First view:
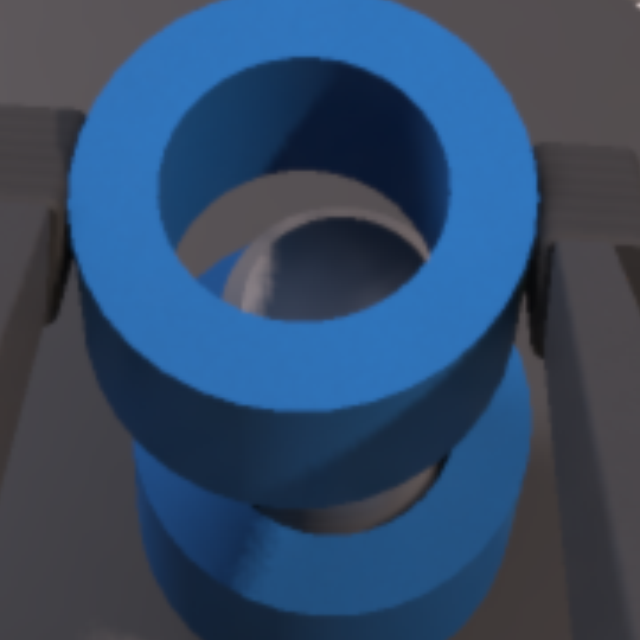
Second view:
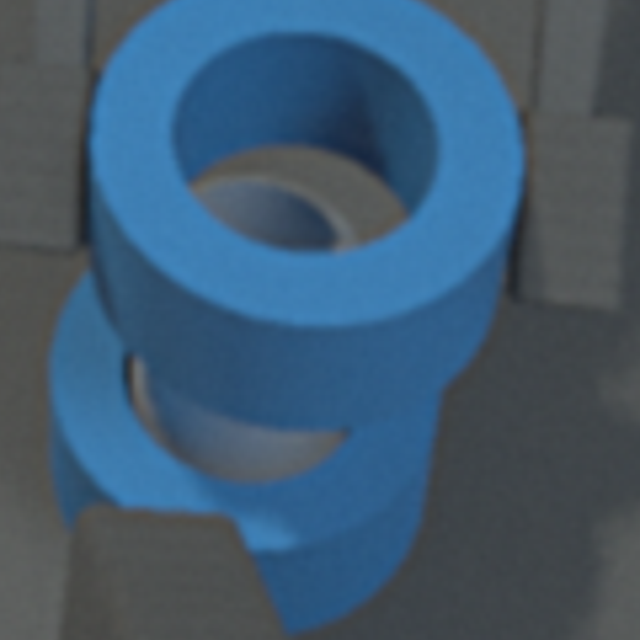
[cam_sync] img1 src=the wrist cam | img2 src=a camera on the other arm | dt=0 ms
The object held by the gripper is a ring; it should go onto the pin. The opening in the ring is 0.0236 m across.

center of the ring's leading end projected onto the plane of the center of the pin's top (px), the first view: [301, 304]
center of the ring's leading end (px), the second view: [291, 253]
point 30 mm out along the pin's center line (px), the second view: [265, 81]
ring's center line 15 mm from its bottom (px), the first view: [303, 209]
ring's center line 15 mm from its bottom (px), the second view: [302, 165]
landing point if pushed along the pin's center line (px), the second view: [290, 265]
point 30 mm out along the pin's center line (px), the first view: [356, 132]
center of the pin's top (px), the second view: [251, 260]
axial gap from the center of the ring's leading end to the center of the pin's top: 0.002 m
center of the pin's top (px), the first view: [341, 307]
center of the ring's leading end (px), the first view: [301, 293]
